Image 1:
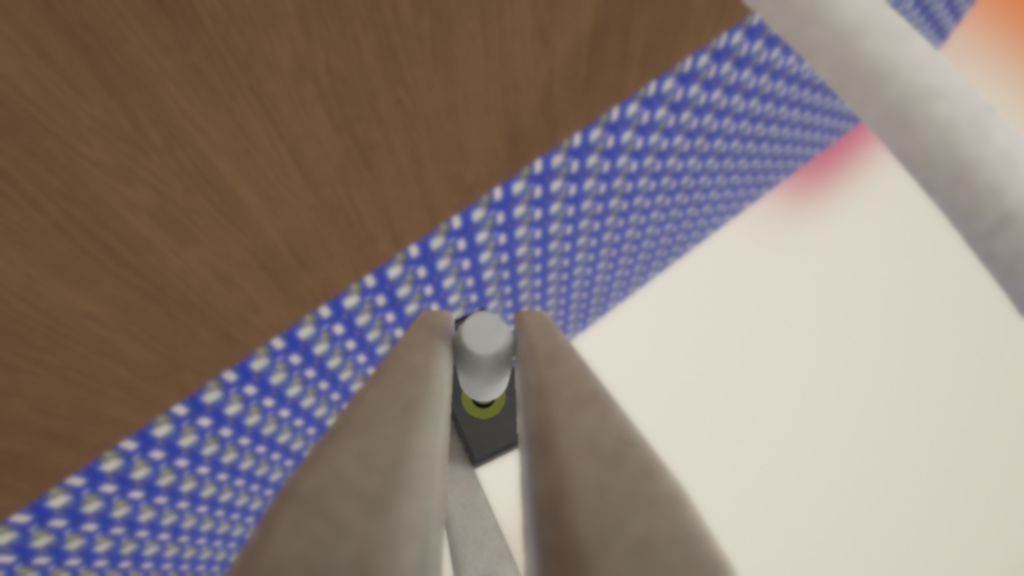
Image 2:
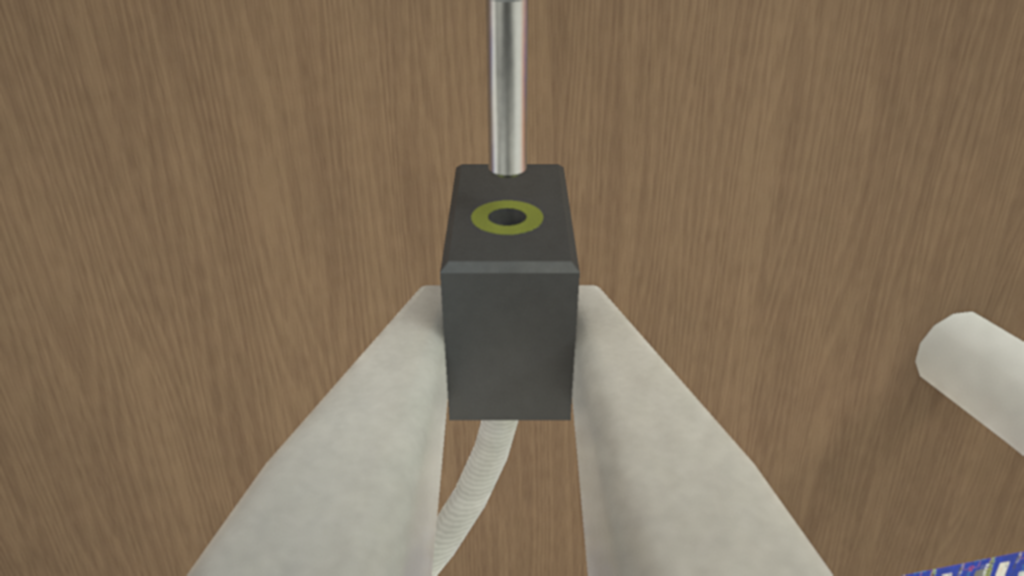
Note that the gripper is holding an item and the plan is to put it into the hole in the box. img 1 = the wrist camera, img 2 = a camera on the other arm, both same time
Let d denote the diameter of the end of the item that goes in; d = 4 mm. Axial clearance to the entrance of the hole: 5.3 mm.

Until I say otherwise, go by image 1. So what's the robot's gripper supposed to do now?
It's lined up and straight, so guide it straight in.
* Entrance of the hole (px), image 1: [483, 396]
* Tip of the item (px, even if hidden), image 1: [483, 392]
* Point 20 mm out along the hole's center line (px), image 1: [483, 379]
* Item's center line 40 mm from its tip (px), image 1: [484, 347]
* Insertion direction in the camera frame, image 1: [-0.04, 0.27, 0.96]
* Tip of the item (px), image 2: [507, 172]
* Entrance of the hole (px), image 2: [507, 217]
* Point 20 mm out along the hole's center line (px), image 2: [506, 27]
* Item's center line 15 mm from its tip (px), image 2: [507, 24]
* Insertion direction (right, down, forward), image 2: [0.00, 0.84, 0.55]
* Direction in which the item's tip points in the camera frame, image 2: [0.00, 0.84, 0.55]
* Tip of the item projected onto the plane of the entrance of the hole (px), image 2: [507, 217]
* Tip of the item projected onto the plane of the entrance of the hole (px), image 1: [483, 396]
